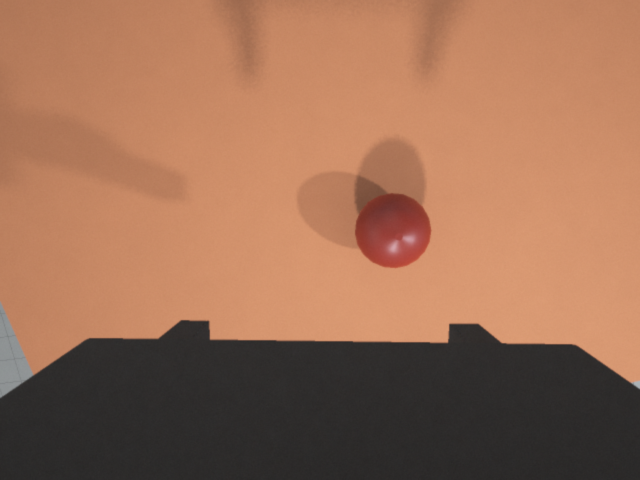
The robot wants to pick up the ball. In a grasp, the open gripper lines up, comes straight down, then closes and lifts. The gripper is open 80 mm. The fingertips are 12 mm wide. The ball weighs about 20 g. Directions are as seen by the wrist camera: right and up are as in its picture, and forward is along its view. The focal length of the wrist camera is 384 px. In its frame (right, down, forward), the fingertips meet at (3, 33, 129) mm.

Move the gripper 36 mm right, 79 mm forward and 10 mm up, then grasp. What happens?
The fingers miss it, and close on air.
